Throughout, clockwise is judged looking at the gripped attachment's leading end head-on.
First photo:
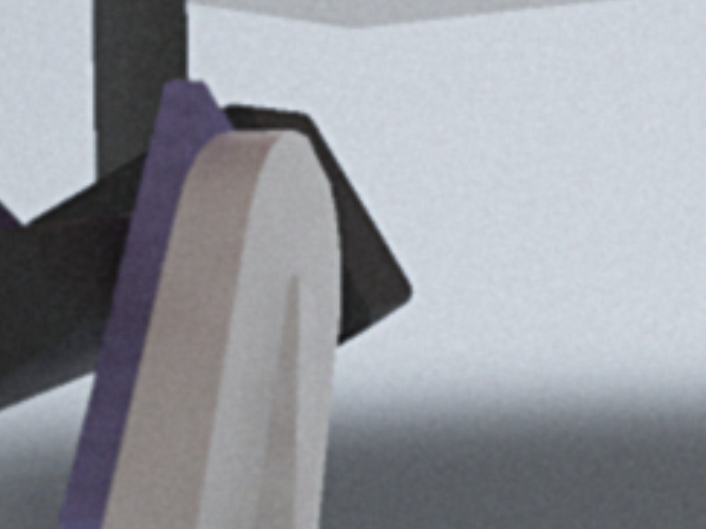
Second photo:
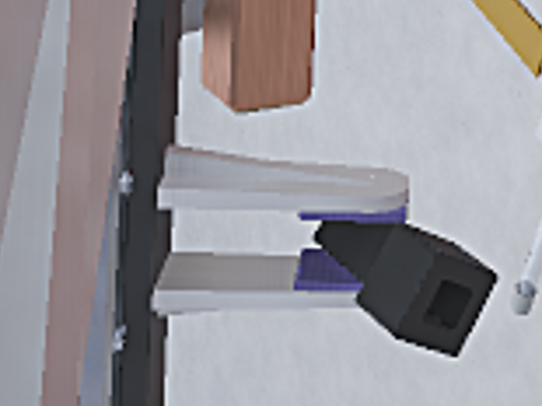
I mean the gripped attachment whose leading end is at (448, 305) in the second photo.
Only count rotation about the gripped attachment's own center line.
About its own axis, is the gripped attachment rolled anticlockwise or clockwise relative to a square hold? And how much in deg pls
30° clockwise
